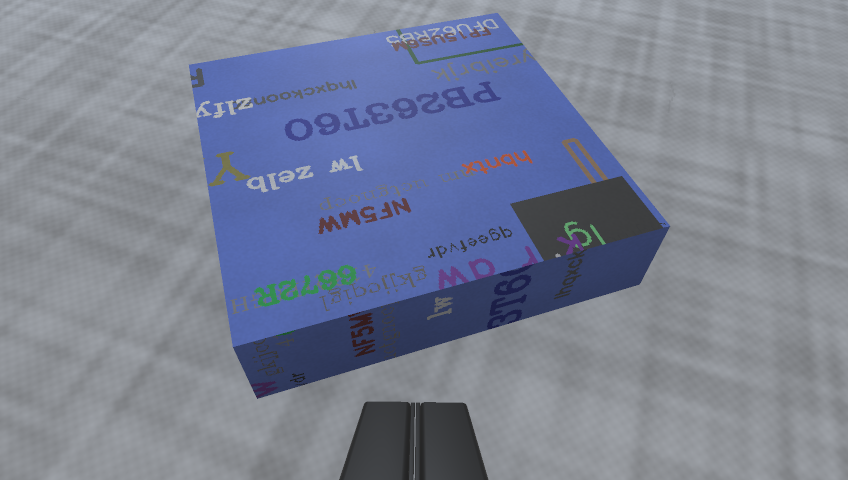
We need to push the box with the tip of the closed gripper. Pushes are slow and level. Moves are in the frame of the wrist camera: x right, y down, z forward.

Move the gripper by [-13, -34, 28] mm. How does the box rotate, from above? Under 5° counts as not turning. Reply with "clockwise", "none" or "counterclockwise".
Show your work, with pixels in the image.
The push goes from [415, 429] to [364, 254].
In the image, it goes mostly up.
The center of mass is at [400, 168]. Projected to the push's height, it's at [401, 176].
The push's line passes left of the center of mass.
Pushing up, left of the center of mass, turns it clockwise.
Answer: clockwise

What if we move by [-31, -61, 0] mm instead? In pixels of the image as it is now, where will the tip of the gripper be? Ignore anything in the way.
[254, 118]
